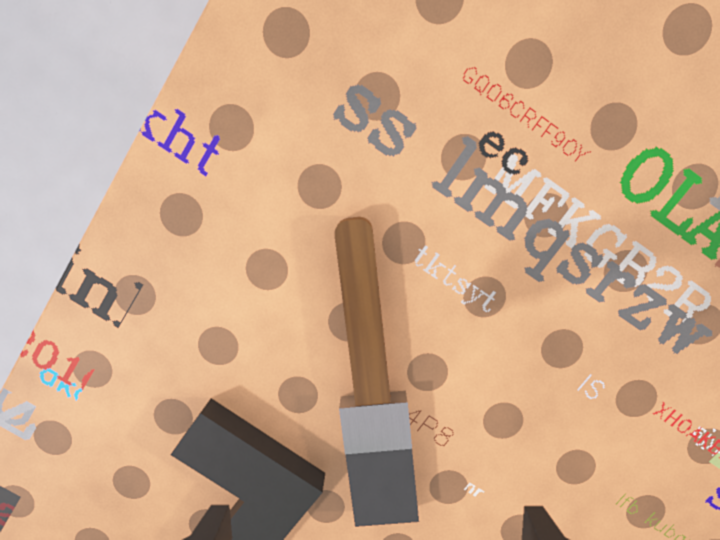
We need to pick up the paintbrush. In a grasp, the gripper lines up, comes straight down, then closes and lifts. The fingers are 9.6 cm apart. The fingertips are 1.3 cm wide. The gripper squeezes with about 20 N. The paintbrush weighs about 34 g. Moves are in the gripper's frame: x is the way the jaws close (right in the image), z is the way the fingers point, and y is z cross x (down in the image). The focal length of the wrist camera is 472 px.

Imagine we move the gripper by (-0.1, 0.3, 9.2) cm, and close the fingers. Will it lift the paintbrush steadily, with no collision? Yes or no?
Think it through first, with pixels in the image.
Open fingertips: (280, 396) and (465, 395)
Their height above the table: 0.4 cm
Way in: clear.
The fingers overlap it by 0.9 cm from their tips.
Width at the pads: 3.4 cm
Once gripped, the pads press on it head-on.
Weight: about 34 g
Center of mass: (373, 398), 0.1 cm horizontally from the middle of where it's gripped
The pads can hold that.
Answer: Yes

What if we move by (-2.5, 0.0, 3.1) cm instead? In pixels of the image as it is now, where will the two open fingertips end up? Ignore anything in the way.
(190, 464) and (432, 464)
